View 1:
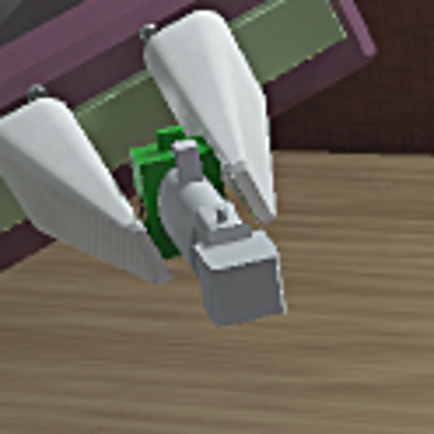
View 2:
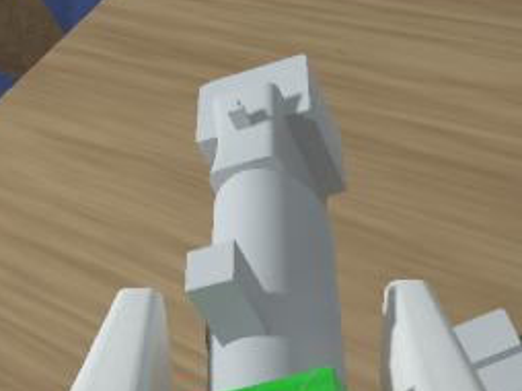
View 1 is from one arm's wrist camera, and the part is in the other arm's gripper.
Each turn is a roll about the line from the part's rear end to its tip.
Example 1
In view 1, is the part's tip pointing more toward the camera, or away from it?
Toward
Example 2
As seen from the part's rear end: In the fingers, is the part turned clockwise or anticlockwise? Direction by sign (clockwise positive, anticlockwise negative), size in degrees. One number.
-19
